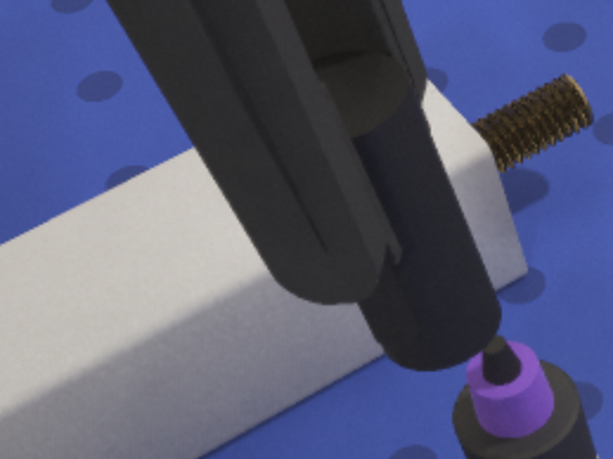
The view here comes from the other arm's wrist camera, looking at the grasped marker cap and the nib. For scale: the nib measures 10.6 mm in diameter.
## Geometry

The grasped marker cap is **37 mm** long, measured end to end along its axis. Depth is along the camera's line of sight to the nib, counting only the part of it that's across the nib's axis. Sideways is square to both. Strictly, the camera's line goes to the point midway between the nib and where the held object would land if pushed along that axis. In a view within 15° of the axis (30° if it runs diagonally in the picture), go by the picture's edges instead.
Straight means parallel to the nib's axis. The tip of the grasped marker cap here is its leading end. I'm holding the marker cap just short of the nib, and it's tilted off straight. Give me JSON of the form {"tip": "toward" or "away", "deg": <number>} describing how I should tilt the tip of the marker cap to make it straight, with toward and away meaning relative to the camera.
{"tip": "away", "deg": 5}
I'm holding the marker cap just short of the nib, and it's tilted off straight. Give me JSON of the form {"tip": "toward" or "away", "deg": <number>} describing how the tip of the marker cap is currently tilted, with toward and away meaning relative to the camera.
{"tip": "toward", "deg": 5}
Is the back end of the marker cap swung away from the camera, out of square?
Yes
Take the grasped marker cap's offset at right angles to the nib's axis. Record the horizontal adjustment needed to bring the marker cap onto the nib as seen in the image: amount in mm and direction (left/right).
5.2 mm right
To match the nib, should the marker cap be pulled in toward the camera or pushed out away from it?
Pushed out
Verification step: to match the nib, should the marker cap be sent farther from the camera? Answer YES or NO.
YES
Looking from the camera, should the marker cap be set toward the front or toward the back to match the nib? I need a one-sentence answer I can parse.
It should be set toward the back.
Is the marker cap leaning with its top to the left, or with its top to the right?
Top to the left
